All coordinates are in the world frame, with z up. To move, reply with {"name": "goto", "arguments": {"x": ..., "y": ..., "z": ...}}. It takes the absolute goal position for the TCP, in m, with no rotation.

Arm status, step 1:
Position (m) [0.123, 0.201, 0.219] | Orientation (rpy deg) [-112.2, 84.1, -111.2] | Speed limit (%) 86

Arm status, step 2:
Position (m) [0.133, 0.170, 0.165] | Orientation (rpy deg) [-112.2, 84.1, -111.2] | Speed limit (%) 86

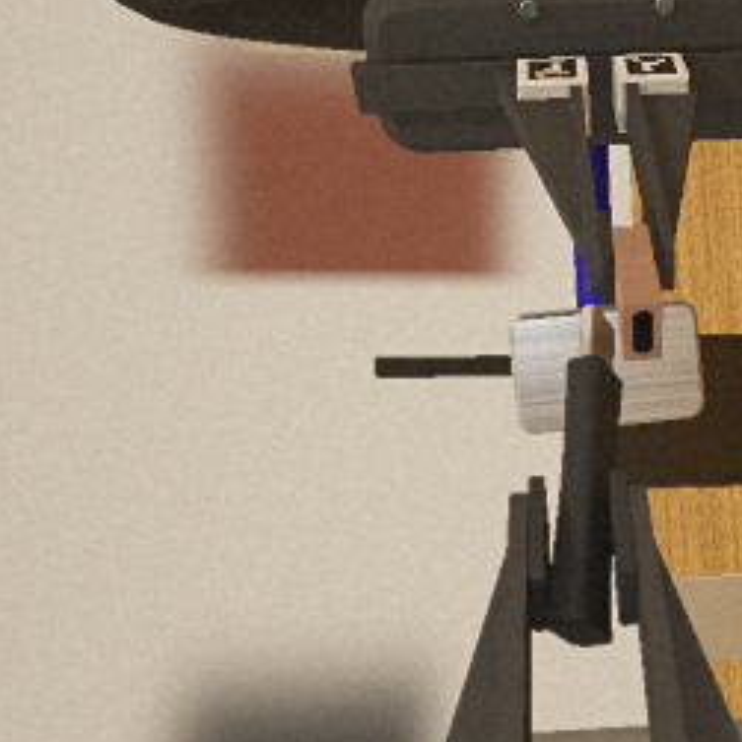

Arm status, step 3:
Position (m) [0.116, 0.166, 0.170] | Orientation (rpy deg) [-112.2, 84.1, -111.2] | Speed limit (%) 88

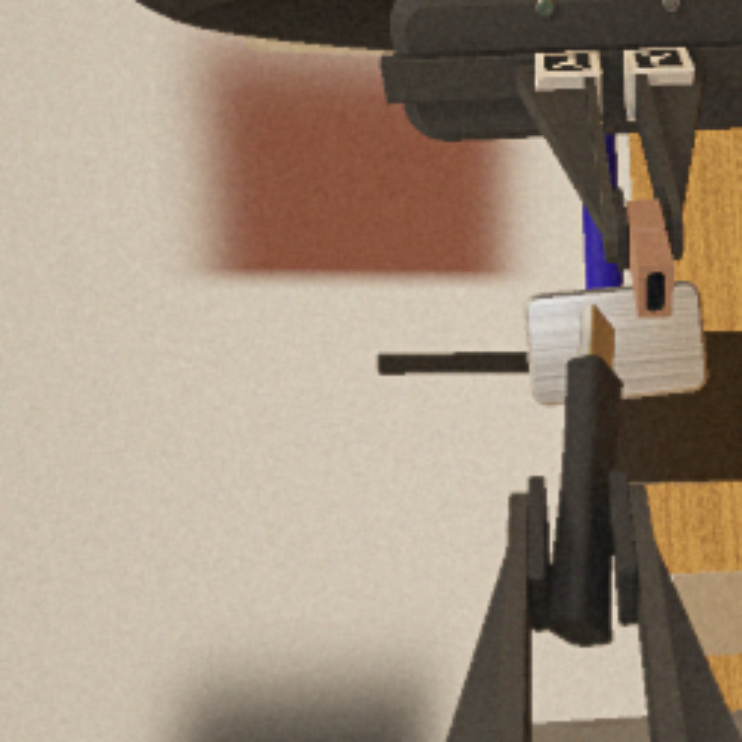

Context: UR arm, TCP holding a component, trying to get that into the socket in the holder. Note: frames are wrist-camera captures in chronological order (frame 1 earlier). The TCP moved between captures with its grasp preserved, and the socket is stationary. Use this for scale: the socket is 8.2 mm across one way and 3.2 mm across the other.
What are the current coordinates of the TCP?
[0.116, 0.166, 0.170]
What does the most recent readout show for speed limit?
88%
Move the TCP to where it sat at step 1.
{"name": "goto", "arguments": {"x": 0.123, "y": 0.201, "z": 0.219}}
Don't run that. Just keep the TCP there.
{"name": "goto", "arguments": {"x": 0.116, "y": 0.166, "z": 0.170}}
